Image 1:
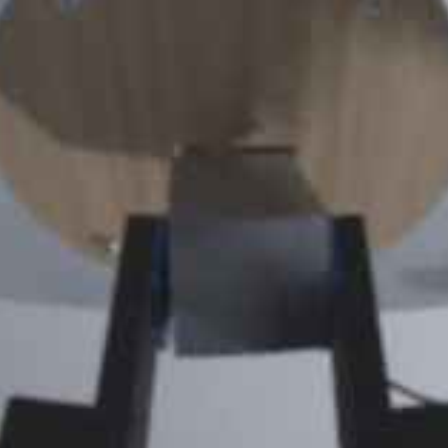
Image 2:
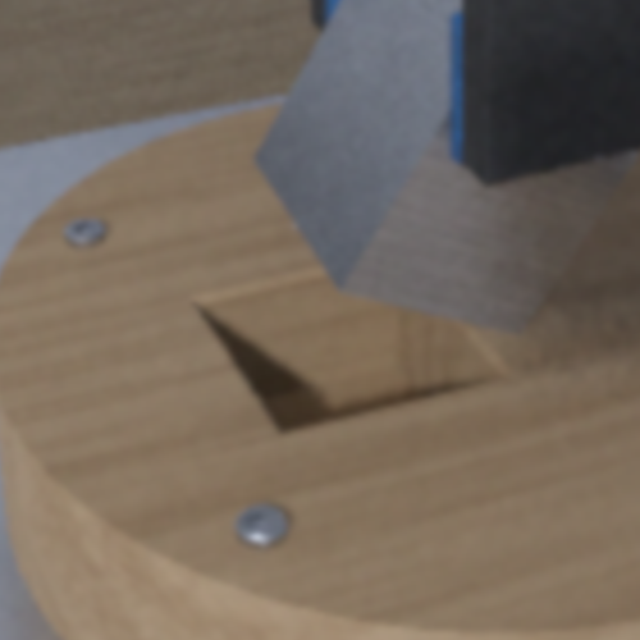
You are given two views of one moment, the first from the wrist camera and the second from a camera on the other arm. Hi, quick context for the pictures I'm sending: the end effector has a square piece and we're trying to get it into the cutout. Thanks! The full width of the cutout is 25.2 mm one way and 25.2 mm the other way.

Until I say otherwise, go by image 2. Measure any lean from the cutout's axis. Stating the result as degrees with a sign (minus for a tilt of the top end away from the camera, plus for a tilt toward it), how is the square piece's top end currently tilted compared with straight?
-7°

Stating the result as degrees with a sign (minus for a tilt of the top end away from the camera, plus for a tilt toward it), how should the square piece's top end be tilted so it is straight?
+7°

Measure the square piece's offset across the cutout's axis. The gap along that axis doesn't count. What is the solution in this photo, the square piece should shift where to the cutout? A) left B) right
A

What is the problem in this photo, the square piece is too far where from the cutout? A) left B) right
B

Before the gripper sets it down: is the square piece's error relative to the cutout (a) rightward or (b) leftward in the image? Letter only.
a

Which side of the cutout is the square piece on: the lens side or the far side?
the far side

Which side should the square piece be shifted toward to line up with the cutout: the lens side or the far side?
the lens side

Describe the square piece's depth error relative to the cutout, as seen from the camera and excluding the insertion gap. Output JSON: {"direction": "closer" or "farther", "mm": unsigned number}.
{"direction": "farther", "mm": 1.8}

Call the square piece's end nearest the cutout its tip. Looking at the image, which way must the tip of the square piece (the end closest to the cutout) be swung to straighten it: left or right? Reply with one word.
right

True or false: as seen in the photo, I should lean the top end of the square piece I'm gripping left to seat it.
True

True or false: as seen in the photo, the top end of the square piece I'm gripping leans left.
False
